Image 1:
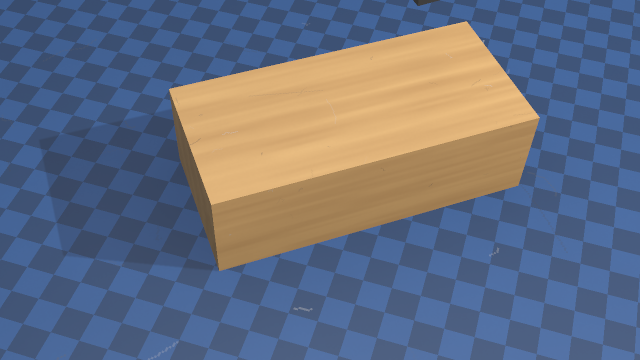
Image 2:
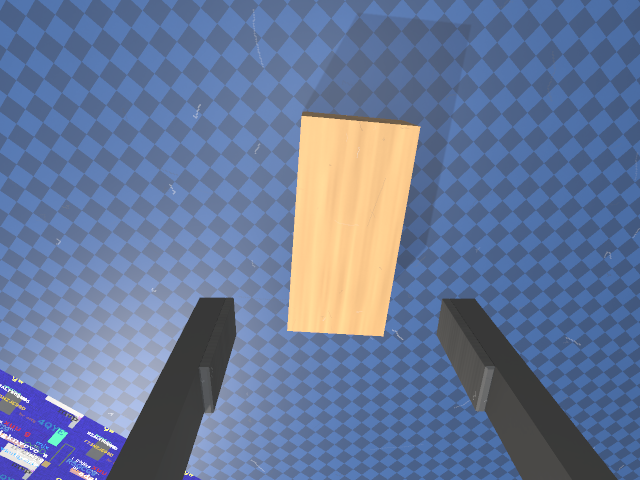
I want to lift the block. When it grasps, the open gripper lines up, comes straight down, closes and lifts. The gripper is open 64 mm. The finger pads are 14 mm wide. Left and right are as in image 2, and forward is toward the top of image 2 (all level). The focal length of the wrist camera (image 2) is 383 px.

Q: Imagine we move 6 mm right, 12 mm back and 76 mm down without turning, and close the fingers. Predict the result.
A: The fingers miss it, and close on air.

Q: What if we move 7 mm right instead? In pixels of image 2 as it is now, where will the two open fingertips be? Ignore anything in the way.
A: (256, 315) and (459, 316)

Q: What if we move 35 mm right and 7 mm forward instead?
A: (349, 294) and (553, 295)

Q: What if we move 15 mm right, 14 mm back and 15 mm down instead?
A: (288, 326) and (463, 326)

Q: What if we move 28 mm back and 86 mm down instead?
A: (267, 272) and (383, 273)
